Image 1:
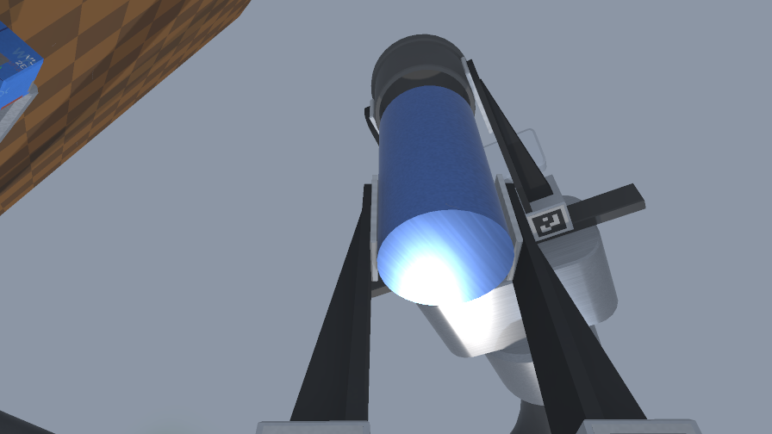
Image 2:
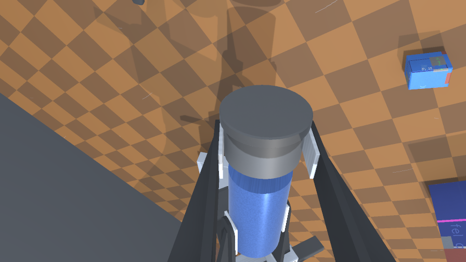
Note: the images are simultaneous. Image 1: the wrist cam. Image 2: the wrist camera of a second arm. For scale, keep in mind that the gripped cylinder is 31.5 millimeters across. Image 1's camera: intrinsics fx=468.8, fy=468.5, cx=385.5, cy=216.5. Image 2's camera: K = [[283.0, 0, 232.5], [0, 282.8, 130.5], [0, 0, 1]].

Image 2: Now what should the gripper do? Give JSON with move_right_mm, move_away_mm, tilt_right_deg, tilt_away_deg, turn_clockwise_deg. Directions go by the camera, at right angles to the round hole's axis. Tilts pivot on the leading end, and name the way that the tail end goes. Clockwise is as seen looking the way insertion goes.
{"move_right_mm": 0.0, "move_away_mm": 0.0, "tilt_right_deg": 0, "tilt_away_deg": 0, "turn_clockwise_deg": 0}

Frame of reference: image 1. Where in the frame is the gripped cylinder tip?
[427, 130]

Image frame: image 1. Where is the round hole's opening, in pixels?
[424, 113]

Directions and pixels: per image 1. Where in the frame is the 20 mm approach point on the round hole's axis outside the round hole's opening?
[428, 144]

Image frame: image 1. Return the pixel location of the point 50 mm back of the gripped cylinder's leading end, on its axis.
[441, 233]

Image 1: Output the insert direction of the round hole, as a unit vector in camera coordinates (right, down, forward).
[0.00, -0.65, 0.76]

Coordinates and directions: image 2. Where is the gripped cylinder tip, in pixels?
[260, 167]

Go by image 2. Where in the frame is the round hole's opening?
[261, 150]

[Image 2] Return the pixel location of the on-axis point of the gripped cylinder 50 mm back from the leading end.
[255, 224]

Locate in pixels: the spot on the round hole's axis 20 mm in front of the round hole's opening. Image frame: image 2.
[259, 179]

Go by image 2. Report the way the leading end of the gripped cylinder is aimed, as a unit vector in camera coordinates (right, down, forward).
[0.00, -0.77, -0.64]

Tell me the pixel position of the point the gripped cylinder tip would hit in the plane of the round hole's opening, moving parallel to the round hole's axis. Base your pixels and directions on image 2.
[261, 150]

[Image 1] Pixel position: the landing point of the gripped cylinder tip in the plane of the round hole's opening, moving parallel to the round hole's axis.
[424, 113]

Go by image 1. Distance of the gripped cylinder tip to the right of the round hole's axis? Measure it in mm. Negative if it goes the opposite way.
0.0
